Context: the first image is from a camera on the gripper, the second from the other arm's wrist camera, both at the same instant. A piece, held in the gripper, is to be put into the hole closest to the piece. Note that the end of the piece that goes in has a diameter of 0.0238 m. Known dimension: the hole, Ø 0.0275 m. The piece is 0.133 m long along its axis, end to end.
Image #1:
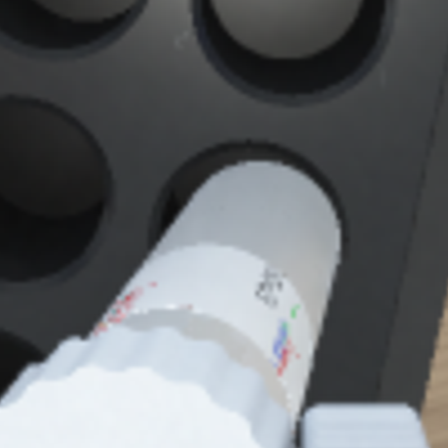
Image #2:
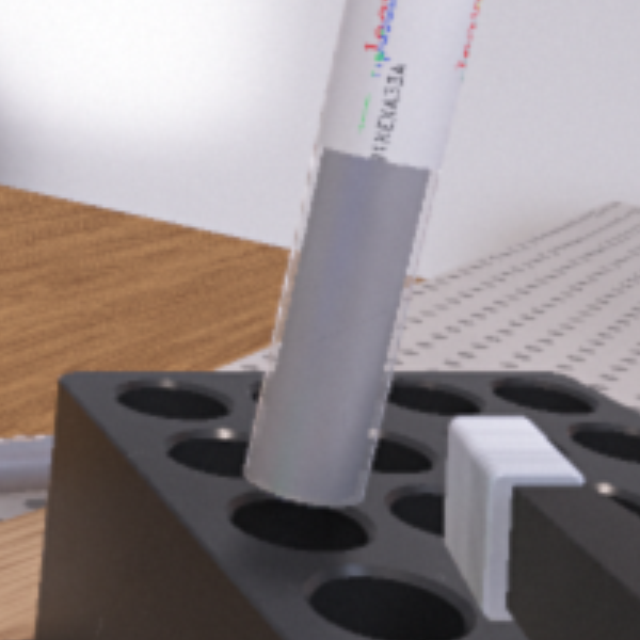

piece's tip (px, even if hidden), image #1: (260, 239)
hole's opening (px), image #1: (248, 239)
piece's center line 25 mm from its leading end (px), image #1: (244, 273)
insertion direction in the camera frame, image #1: [0.00, -0.23, 0.97]
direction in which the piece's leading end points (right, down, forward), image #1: [0.09, -0.23, 0.97]
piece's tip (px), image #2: (302, 488)
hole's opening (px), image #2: (300, 519)
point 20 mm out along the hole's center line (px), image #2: (314, 424)
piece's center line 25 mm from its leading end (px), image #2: (329, 366)
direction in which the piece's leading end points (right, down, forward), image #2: [-0.19, 0.95, 0.23]
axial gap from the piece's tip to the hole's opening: 7 mm
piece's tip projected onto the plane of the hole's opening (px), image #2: (297, 523)
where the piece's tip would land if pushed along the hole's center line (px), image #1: (260, 230)

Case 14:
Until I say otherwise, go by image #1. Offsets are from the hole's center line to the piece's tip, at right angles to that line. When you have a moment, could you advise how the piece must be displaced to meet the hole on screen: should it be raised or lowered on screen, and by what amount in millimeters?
Lowered, 1 mm

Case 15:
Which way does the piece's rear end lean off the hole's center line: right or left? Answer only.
left

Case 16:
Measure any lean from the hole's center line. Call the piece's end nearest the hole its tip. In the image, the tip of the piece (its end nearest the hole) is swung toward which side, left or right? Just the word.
right

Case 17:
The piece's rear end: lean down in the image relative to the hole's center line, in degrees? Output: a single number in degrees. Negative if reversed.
0

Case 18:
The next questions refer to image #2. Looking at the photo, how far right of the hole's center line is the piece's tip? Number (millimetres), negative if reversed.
-1
